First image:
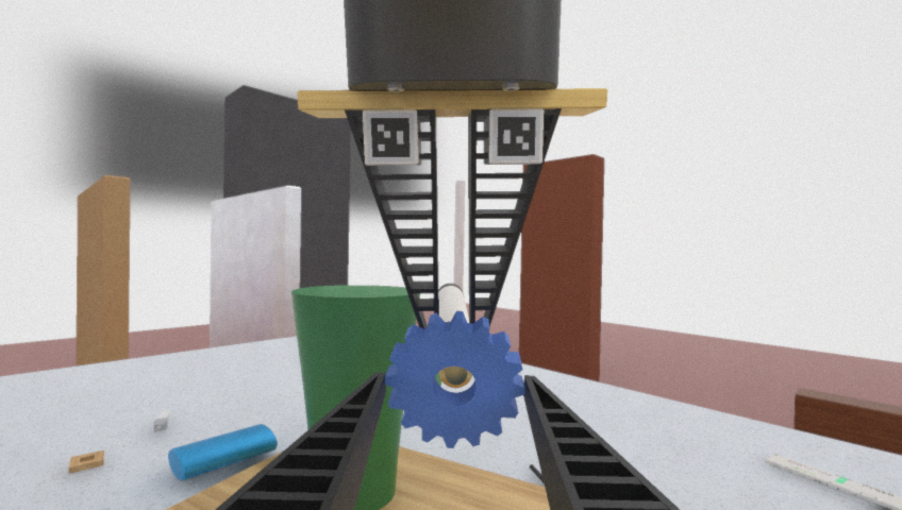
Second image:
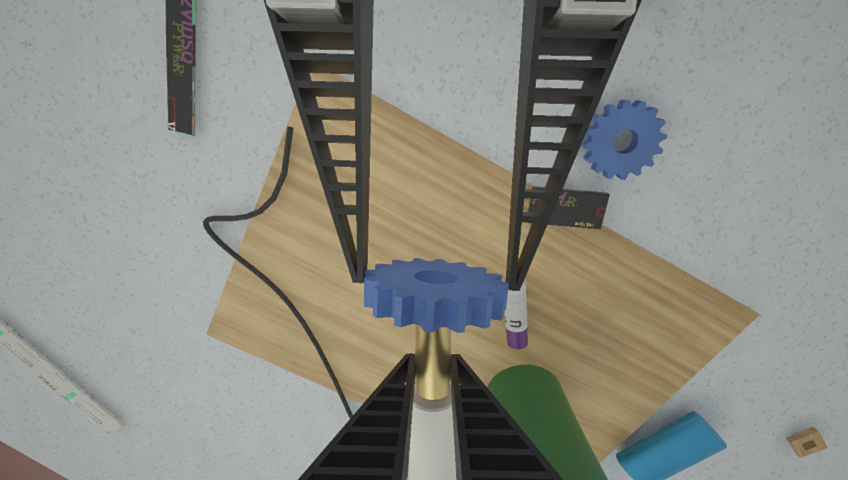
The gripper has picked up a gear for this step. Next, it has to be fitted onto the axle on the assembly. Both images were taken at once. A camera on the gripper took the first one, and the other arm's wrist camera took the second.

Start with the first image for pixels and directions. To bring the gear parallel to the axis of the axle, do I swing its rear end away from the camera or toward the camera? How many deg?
5 degrees toward

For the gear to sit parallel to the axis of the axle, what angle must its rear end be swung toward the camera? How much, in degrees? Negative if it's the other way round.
5

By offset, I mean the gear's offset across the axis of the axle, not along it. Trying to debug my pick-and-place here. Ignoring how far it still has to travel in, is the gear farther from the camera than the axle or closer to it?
Closer

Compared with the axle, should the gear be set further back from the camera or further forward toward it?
Further back

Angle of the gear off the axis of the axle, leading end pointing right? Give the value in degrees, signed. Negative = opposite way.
4

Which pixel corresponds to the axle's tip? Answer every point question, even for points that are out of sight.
(456, 374)

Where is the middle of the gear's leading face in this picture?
(455, 373)

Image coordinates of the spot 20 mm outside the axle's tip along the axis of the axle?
(458, 401)

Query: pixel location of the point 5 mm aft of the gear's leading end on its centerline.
(454, 381)

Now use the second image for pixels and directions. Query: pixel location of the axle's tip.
(433, 311)

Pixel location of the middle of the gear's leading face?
(434, 302)

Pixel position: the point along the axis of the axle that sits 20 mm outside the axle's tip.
(433, 250)

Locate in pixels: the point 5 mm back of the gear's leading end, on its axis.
(435, 286)

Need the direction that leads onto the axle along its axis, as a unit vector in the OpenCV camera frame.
[0.00, 0.95, 0.30]

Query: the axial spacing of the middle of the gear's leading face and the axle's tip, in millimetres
4.1

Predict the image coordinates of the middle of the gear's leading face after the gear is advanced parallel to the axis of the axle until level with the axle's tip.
(434, 314)

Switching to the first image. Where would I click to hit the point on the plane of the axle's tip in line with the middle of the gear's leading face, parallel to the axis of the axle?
(455, 369)
